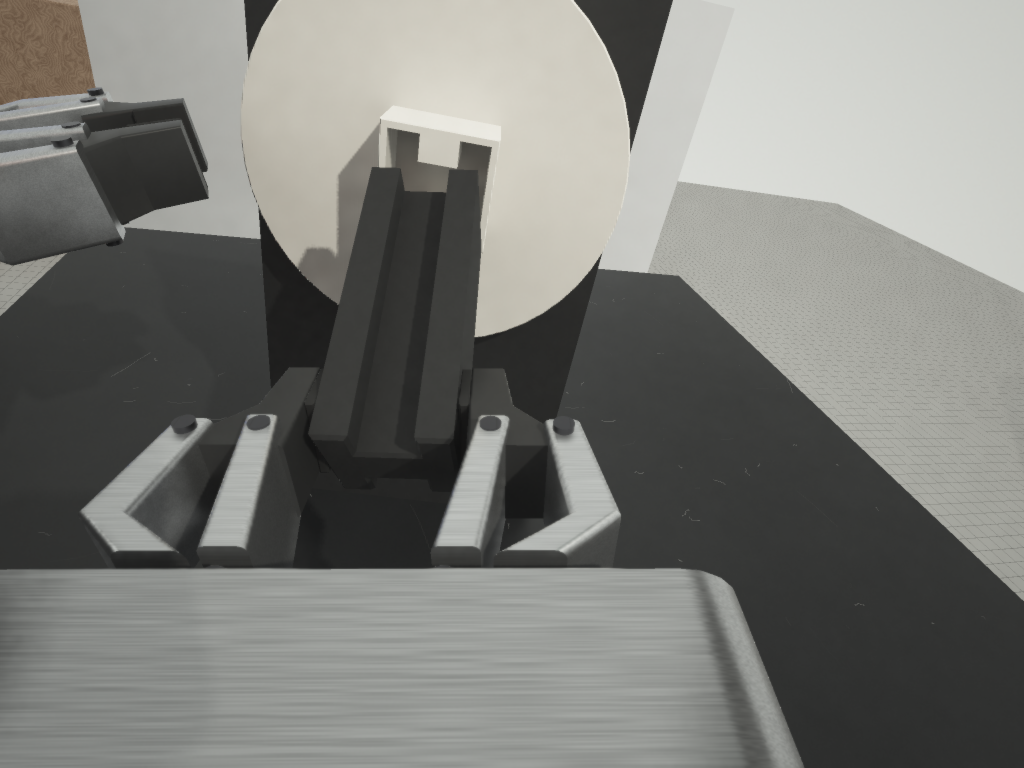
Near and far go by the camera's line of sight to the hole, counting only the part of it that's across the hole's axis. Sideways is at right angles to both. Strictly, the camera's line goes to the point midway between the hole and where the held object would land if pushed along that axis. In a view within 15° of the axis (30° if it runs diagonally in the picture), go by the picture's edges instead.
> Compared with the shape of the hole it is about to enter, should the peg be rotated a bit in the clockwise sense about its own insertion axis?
Yes

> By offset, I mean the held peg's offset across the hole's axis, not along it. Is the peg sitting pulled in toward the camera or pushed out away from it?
Pushed out away from the camera, 2.9 mm.

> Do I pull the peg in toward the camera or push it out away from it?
Pull it in toward the camera, 2.9 mm.

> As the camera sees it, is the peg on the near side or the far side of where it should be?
the far side

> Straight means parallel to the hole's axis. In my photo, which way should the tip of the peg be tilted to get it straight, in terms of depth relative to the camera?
Away from the camera

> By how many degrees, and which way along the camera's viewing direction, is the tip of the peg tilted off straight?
24° toward the camera
